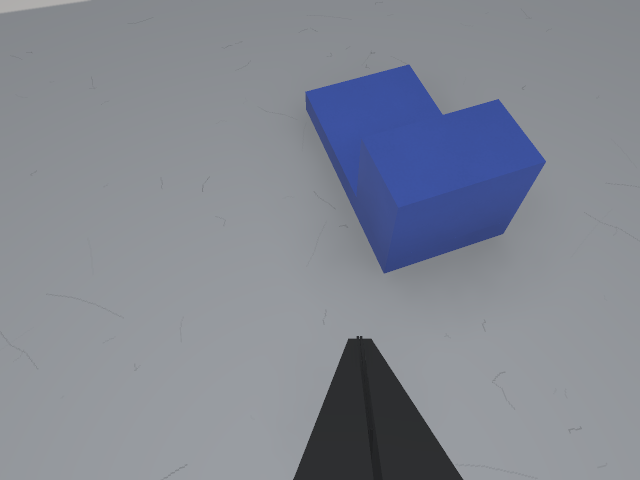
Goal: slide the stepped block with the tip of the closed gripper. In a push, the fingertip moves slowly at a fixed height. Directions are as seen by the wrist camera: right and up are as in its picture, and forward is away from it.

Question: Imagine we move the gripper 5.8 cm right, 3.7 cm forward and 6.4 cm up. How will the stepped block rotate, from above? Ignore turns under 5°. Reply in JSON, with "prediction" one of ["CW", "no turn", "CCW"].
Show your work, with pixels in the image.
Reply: The push goes from (358, 357) to (498, 172).
In the image, it goes mostly up.
The center of mass is at (417, 168). Projected to the push's height, it's at (421, 153).
The push's line passes right of the center of mass.
Pushing up, right of the center of mass, turns it counterclockwise.
Answer: {"prediction": "CCW"}

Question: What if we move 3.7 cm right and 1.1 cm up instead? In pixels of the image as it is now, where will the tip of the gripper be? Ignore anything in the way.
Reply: (475, 321)

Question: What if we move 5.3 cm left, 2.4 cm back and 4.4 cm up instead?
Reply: (171, 218)

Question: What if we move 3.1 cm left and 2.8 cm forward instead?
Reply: (270, 339)

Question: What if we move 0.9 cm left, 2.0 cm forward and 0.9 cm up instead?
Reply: (329, 318)
